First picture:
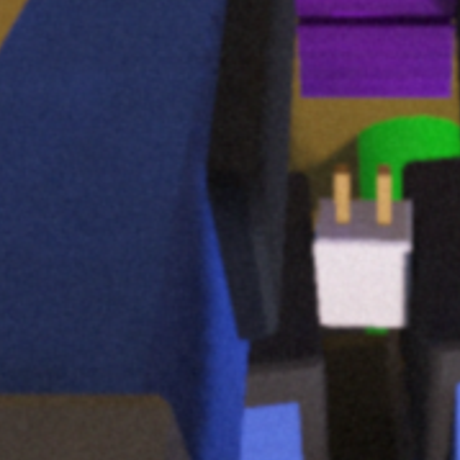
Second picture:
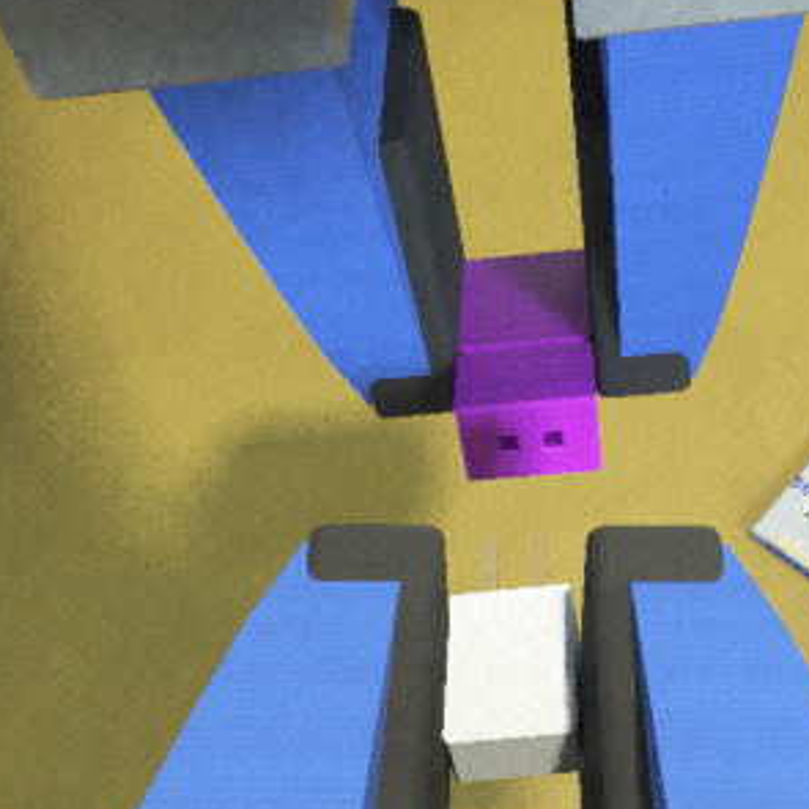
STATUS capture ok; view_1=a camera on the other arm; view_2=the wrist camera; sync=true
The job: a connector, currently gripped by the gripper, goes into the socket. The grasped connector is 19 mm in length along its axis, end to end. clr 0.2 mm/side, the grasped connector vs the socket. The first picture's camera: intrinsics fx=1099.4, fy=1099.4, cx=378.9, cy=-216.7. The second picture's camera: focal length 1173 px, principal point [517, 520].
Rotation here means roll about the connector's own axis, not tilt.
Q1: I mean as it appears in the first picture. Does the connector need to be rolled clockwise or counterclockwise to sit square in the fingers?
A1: Counterclockwise
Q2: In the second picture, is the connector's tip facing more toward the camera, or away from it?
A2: Away
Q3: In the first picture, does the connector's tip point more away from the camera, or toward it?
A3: Toward
